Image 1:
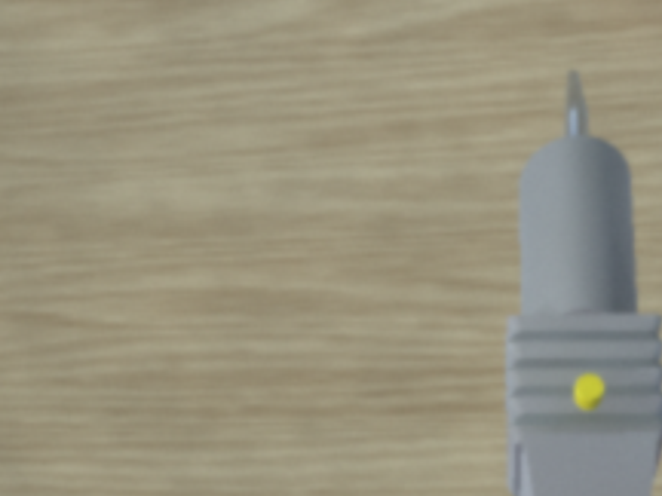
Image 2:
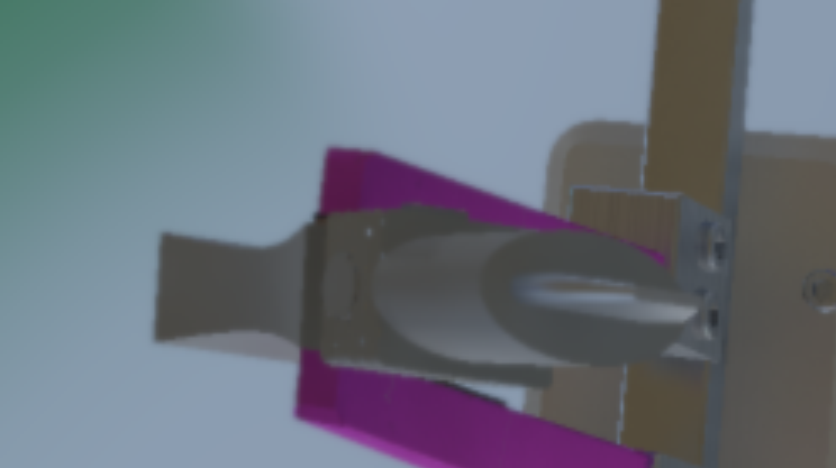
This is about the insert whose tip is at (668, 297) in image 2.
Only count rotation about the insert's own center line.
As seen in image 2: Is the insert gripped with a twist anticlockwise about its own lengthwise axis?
yes
